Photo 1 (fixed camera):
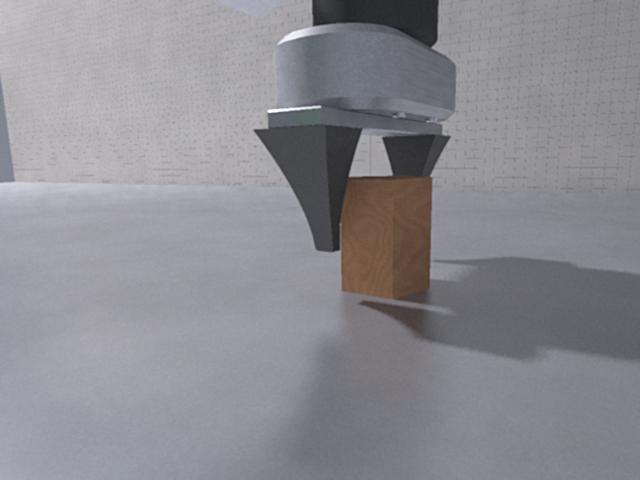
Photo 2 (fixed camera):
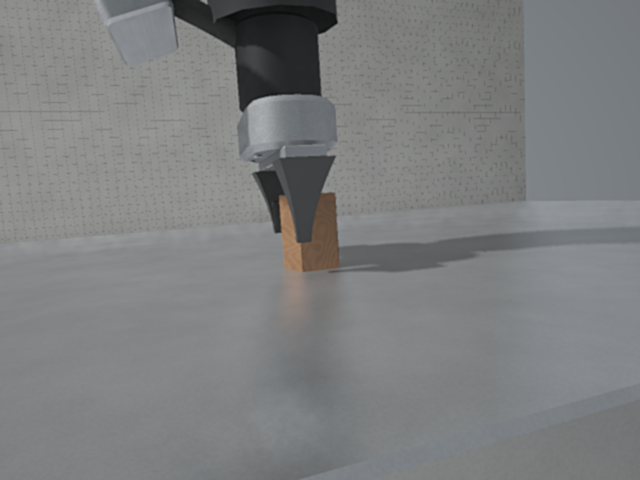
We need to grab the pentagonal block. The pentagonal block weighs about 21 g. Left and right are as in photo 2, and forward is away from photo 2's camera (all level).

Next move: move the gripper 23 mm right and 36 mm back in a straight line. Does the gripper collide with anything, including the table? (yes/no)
yes
